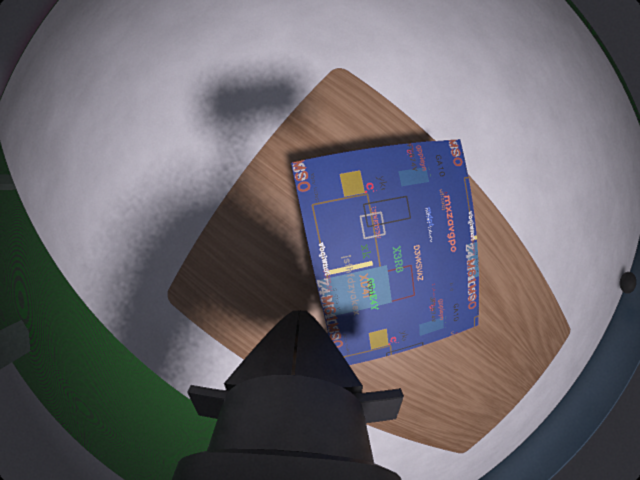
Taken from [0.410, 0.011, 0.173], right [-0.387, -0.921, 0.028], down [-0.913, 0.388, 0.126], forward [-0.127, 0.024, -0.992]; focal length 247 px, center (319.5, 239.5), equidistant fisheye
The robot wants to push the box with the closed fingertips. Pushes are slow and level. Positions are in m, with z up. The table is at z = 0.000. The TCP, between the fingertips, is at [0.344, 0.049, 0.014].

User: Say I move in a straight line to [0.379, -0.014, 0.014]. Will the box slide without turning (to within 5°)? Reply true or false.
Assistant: false
